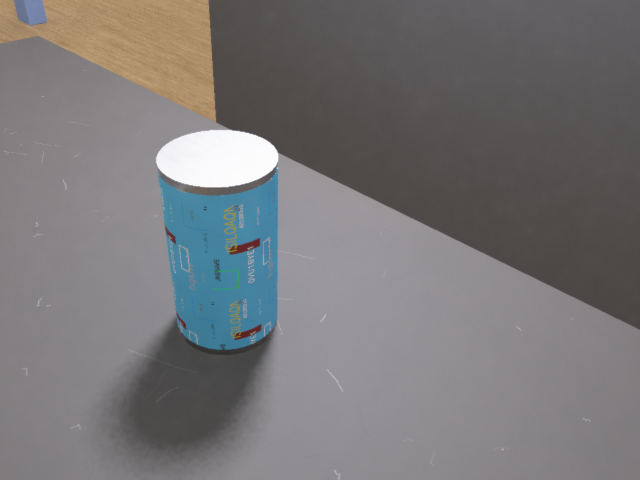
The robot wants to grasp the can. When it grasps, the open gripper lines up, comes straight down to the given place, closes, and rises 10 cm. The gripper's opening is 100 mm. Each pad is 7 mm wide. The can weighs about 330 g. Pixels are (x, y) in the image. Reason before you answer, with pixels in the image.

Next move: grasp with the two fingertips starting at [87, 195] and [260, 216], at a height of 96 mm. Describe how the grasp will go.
Way in: a finger hits the can at [260, 177].
Answer: A finger hits the can on the way in.
